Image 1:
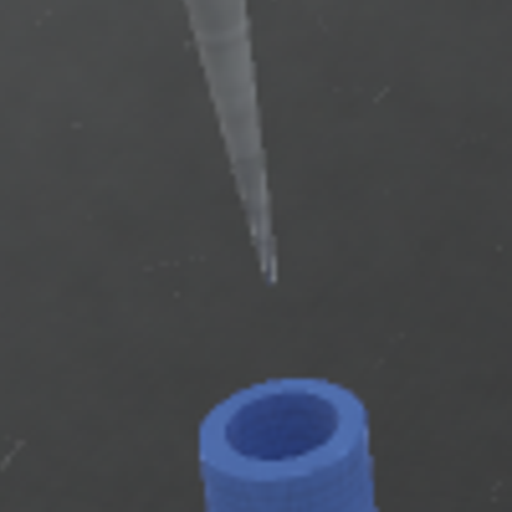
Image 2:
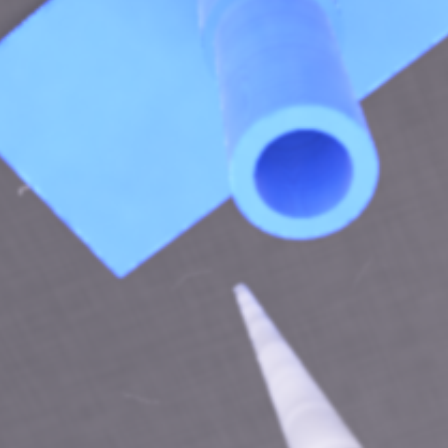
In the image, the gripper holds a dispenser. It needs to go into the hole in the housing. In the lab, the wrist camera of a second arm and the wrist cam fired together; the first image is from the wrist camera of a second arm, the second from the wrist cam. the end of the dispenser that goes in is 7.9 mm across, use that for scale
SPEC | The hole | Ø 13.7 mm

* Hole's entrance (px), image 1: (282, 425)
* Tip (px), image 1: (271, 279)
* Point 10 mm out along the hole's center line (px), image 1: (274, 355)
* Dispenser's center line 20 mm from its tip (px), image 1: (245, 153)
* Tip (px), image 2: (240, 289)
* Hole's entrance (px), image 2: (303, 174)
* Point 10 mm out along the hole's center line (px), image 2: (310, 206)
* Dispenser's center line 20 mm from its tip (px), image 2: (274, 354)
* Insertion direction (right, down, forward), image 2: [0.06, -0.45, 0.89]
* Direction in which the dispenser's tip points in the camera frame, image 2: [-0.08, -0.36, 0.93]
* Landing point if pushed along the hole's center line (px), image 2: (235, 249)
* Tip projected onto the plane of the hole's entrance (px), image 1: (280, 357)
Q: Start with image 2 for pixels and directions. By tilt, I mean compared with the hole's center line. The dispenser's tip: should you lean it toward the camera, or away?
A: toward
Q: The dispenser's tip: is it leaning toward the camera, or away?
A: away
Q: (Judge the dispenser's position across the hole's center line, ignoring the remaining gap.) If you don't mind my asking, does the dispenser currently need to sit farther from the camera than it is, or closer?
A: closer
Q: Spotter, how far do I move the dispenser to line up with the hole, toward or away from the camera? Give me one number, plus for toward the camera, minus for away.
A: +10 mm
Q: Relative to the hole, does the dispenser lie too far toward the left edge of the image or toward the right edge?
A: It lies too far toward the left edge.
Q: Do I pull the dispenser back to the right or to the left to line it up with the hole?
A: right
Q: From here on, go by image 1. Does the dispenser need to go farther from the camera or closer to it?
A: Closer to the camera, by 15 mm.
